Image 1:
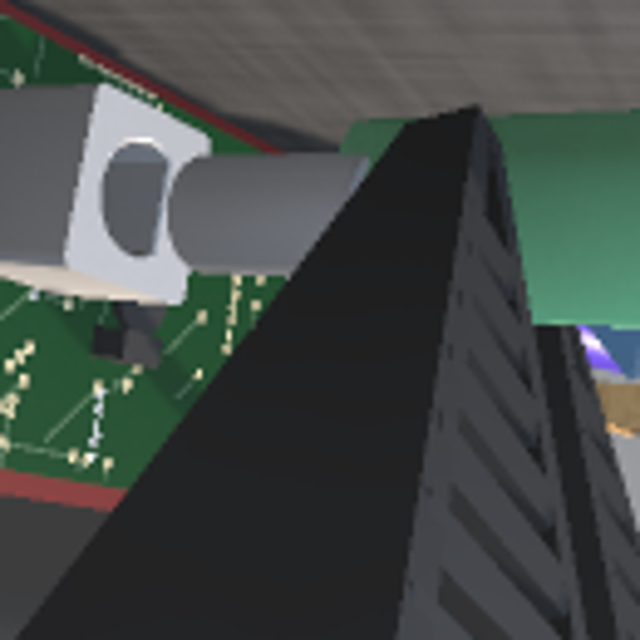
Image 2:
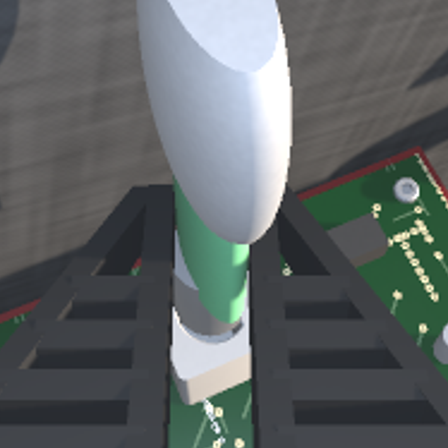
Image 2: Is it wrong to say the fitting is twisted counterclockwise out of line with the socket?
Yes
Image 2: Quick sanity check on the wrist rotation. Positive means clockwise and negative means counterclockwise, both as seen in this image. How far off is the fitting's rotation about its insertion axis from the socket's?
4°
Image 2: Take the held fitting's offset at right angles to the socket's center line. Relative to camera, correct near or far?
Far
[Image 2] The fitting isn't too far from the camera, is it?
No, it isn't.
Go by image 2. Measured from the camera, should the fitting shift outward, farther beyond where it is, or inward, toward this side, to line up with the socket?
Outward
